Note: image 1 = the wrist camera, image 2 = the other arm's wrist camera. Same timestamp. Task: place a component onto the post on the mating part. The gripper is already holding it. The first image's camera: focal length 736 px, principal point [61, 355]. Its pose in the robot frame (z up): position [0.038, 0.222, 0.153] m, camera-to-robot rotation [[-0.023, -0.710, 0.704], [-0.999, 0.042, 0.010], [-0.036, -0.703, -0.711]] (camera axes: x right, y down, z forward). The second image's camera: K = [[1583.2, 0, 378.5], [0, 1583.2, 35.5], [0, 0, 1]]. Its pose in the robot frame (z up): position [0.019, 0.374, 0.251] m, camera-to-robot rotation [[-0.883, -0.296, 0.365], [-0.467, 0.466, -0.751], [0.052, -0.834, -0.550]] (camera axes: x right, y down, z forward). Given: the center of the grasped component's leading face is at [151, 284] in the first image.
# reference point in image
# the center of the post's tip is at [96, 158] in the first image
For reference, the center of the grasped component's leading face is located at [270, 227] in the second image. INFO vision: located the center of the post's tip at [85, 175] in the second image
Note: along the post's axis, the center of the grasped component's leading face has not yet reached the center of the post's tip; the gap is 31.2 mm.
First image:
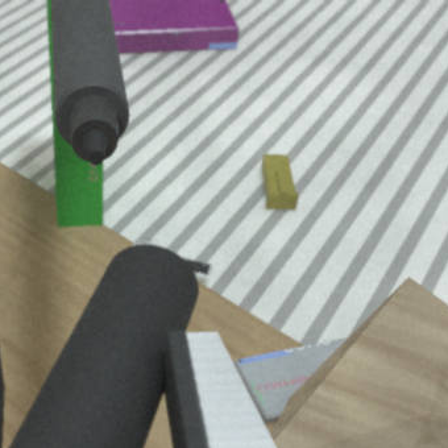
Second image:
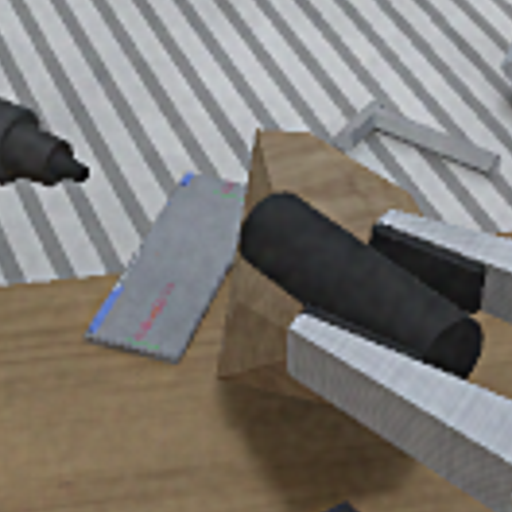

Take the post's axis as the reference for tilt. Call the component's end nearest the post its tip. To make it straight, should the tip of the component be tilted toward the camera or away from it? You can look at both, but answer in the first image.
The tip should be tilted 8° toward the camera.

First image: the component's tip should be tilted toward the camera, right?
yes

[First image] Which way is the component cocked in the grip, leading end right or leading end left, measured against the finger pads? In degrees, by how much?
Right, 21 degrees

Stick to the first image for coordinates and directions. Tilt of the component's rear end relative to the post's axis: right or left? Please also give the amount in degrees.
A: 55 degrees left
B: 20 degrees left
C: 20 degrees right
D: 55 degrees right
B

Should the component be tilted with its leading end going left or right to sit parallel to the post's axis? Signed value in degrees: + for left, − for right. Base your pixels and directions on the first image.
+20

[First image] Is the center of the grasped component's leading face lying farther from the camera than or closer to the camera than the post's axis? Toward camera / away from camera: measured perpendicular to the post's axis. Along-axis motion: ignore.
Farther

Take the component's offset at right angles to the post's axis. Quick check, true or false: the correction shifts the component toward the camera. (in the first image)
True
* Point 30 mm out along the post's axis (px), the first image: [108, 272]
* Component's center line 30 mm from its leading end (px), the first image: [82, 437]
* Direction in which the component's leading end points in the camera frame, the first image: [0.34, -0.62, 0.71]
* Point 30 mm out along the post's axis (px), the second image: [244, 238]
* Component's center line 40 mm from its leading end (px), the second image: [446, 356]
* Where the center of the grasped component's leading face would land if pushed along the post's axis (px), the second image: [106, 162]
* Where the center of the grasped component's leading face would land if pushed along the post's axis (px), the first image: [131, 164]

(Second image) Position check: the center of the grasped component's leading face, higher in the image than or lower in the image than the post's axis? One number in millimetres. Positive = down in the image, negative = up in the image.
-3

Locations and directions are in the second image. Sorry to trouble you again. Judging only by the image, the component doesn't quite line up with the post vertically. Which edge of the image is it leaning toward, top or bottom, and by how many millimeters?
Top, 3 mm
